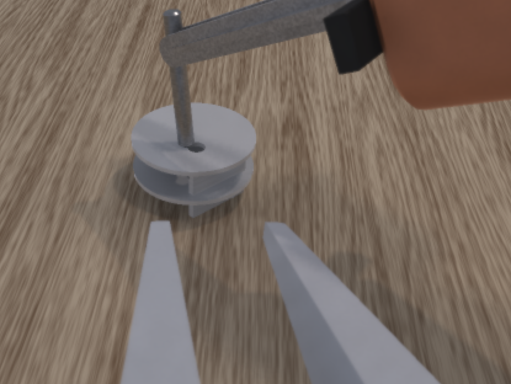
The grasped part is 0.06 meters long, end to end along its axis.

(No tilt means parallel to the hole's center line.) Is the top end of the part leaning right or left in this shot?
Left.
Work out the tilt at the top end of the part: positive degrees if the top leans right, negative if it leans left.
-6°
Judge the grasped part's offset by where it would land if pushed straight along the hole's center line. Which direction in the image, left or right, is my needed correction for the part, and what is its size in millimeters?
Right, 4.5 mm
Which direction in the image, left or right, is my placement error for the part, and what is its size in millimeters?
Left, 4.5 mm
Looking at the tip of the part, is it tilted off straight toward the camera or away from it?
Toward
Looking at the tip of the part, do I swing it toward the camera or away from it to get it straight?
Away
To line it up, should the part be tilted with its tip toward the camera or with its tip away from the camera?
Tilt it 8° with its tip away from the camera.
